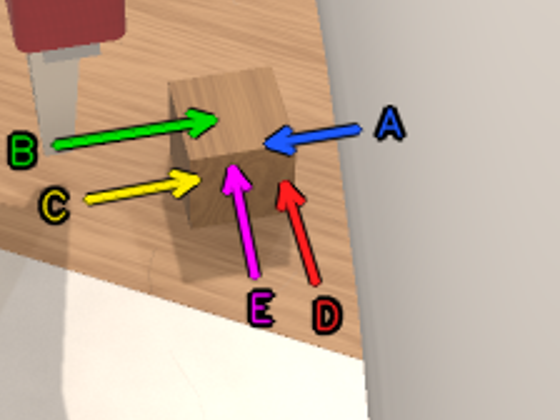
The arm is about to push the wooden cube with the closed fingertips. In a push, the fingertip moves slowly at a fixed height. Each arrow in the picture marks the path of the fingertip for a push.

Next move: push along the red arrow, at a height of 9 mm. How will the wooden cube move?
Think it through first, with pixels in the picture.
The push goes from [315, 282] to [285, 185].
In the picture, it goes mostly up.
The center of mass is at [231, 147]. Projected to the push's height, it's at [231, 163].
The push's line passes right of the center of mass.
Pushing up, right of the center of mass, turns it counterclockwise.
Answer: It slides, and turns counterclockwise by about 20° (seen from above).
